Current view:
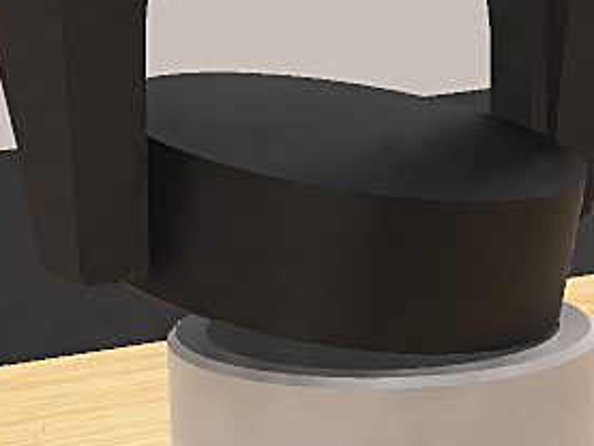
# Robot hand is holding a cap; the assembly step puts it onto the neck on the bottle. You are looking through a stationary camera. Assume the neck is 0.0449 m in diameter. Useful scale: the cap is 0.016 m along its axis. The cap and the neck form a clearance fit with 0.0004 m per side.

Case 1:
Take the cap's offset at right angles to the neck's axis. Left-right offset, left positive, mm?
6 mm
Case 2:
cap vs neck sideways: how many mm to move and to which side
6 mm, right
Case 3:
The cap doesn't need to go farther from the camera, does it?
No, it doesn't.
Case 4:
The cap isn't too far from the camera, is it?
Yes, it is.
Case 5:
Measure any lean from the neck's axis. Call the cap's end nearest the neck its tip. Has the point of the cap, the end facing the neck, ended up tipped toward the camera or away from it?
Away from it
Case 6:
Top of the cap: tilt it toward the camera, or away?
Away
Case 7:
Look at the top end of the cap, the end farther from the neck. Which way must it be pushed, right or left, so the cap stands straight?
Left
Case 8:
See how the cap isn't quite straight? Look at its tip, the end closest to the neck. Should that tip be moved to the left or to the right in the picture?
Right
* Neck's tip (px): [380, 325]
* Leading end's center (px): [322, 277]
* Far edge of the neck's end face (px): [378, 279]
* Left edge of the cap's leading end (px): [90, 241]
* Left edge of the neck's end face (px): [175, 329]
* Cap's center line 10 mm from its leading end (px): [337, 186]
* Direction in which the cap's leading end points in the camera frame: [-0.12, 0.95, 0.30]
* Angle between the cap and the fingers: 11.6°
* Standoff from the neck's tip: 5 mm
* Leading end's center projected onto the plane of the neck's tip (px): [323, 320]
